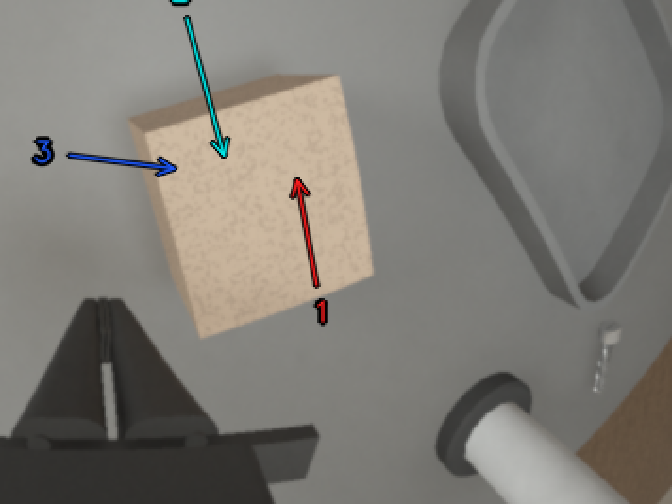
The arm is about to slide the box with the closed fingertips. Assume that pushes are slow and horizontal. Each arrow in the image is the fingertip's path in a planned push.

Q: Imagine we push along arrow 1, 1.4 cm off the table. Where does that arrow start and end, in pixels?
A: From (316, 285) to (297, 180)

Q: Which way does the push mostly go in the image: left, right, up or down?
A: up

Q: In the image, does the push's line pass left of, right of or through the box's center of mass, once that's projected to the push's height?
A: Right of it

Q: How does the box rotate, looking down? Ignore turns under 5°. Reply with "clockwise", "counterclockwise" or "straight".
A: counterclockwise
